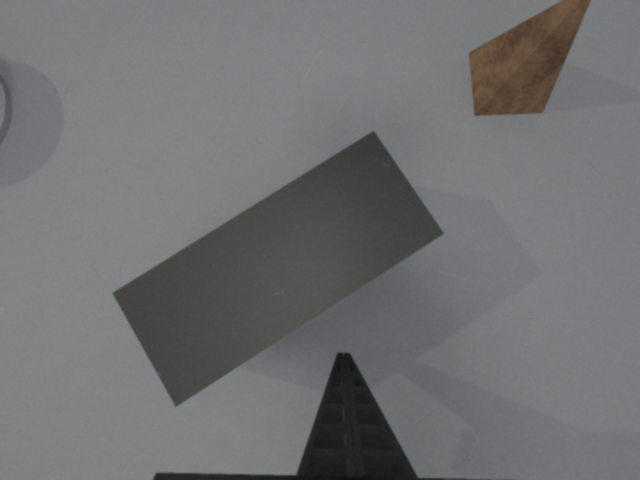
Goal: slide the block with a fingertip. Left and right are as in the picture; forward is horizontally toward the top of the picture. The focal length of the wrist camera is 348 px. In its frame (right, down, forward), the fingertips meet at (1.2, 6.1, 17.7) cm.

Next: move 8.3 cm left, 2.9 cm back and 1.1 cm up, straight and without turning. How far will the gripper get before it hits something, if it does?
All the way

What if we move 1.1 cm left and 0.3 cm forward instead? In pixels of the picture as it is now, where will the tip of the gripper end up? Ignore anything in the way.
(321, 352)

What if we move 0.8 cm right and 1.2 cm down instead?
(356, 353)

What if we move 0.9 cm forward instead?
(343, 341)

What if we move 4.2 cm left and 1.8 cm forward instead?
(262, 323)

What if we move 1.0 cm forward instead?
(343, 338)

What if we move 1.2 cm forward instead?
(343, 334)

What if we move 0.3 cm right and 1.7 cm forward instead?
(348, 325)
